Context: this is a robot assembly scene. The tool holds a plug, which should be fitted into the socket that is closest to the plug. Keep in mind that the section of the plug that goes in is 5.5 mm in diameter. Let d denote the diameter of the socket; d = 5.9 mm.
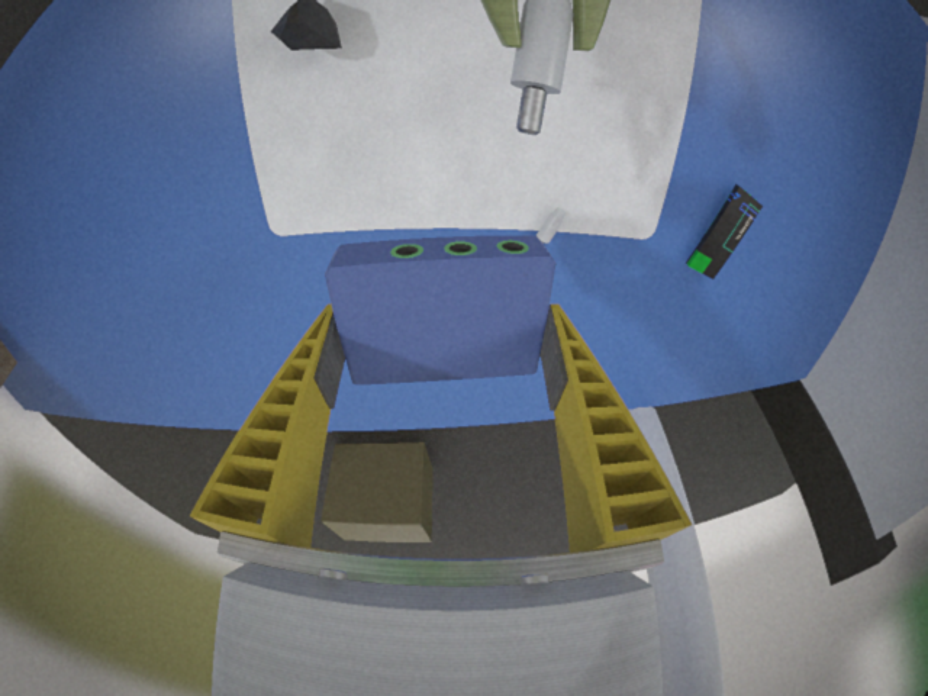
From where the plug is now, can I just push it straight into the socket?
No. Swing the plug's back end 7° left and 11° to the near side, pivoting on its tip. Shift the plug 1.6 mm left and 3.2 mm to the far side. Then slide it straight in.
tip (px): [527, 133]
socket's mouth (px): [512, 246]
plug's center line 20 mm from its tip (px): [541, 51]
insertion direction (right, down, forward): [0.00, 0.77, 0.64]
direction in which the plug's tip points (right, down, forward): [-0.14, 0.86, 0.49]
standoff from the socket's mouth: 29.7 mm
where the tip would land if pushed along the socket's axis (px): [518, 252]
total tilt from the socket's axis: 13°
